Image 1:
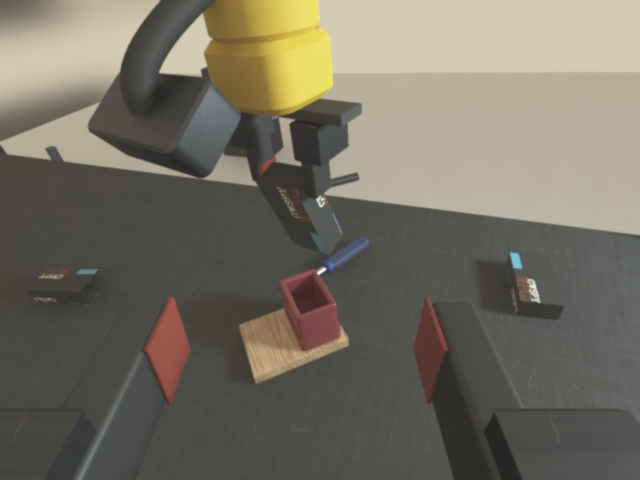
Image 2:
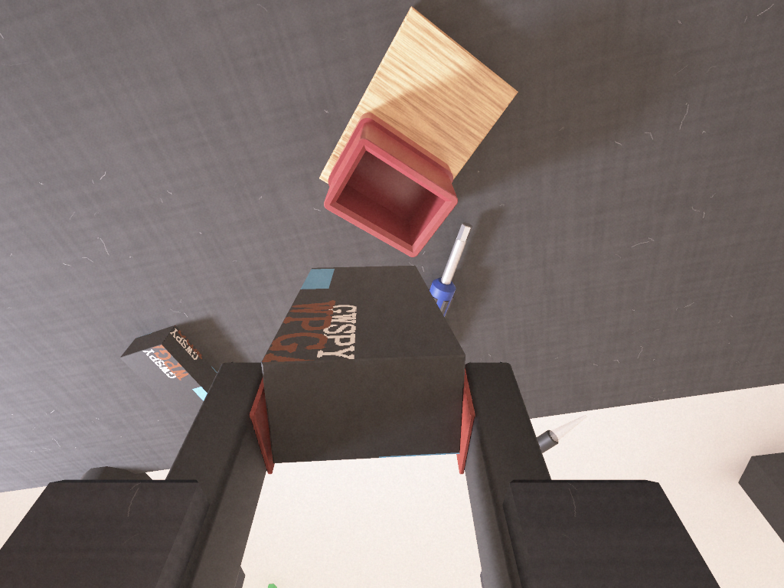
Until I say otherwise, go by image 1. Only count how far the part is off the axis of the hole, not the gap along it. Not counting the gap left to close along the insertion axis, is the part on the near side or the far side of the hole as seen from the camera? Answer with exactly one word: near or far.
far
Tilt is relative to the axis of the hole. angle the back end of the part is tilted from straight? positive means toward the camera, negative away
+10.8°
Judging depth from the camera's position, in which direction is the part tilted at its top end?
Toward the camera's position
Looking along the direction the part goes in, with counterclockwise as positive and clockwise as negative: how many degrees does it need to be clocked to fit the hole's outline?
-32.4°
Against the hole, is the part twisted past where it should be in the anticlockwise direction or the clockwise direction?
anticlockwise
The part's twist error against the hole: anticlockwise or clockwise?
The twist error is anticlockwise.
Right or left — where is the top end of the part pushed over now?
It is pushed over to the left.
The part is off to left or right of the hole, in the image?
Right
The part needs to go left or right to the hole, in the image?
Left
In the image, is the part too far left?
No
